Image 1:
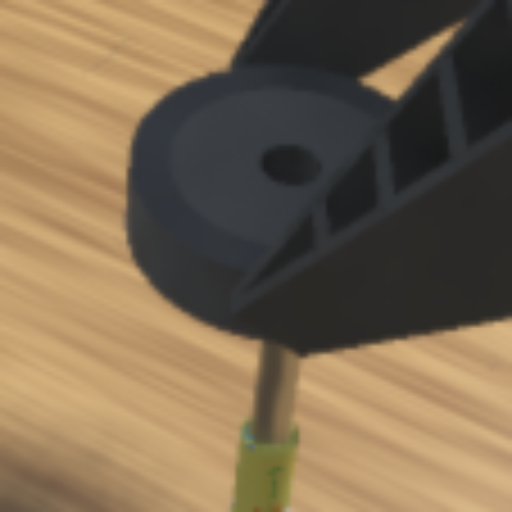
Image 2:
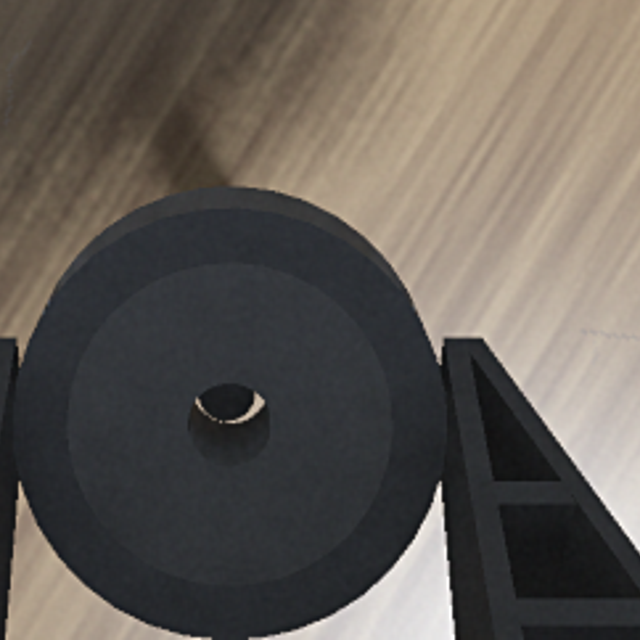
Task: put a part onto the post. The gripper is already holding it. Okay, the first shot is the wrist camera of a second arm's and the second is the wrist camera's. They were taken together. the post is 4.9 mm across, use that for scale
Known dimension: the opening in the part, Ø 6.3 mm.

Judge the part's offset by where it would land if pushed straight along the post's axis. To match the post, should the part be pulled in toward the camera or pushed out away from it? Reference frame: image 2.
Pushed out
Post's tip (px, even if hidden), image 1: [293, 255]
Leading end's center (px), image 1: [281, 235]
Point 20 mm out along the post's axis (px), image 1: [311, 109]
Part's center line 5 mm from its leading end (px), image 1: [286, 199]
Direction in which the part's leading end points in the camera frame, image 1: [-0.08, 0.70, 0.71]
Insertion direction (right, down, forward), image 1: [-0.07, 0.70, 0.71]
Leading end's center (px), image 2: [230, 384]
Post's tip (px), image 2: [226, 392]
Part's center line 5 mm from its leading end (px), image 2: [230, 404]
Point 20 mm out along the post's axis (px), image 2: [226, 478]
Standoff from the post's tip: 0.3 cm
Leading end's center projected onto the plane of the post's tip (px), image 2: [230, 375]
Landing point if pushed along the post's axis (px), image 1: [279, 252]
